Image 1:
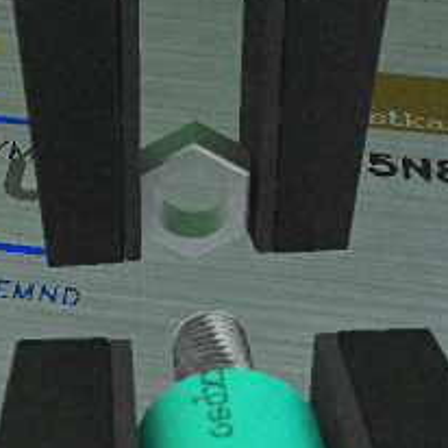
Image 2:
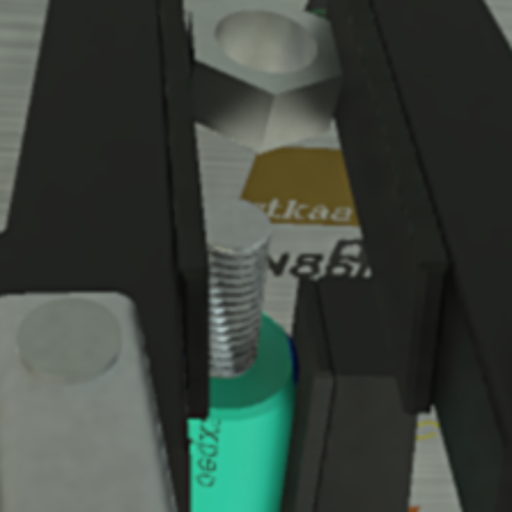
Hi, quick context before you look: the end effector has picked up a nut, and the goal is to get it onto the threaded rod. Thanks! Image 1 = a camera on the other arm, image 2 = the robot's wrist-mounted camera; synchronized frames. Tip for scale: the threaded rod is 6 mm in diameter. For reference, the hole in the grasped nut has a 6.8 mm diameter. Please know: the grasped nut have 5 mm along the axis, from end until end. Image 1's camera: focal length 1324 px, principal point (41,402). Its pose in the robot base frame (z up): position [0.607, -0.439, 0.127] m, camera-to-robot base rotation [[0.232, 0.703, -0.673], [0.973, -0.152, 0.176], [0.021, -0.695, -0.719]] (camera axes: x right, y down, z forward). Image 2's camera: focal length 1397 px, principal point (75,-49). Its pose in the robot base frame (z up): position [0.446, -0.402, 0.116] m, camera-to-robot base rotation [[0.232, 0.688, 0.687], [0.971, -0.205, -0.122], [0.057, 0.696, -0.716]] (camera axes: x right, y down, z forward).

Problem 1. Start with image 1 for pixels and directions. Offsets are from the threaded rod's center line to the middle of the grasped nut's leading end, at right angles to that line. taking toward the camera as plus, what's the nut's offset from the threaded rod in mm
+4.7 mm
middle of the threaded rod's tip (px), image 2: (233,222)
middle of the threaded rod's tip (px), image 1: (209,340)
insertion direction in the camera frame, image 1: [-0.02, 0.55, -0.83]
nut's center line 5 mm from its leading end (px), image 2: (265,41)
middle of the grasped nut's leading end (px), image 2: (251,101)
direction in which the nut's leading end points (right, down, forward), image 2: [-0.11, 0.83, 0.54]
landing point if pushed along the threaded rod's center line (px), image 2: (234,267)
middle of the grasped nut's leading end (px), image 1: (192,204)
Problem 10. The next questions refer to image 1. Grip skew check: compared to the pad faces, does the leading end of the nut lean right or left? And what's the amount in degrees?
left, 9°
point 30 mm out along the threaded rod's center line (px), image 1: (183,183)
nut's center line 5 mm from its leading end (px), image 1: (194,178)
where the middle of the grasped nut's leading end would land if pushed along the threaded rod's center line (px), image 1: (207,287)
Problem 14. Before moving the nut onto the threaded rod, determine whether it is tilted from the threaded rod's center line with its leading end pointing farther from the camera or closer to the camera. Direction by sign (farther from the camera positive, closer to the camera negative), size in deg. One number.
1
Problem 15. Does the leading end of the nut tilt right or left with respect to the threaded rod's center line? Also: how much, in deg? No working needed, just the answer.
left, 6°
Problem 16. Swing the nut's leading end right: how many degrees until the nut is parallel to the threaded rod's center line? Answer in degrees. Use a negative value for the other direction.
6
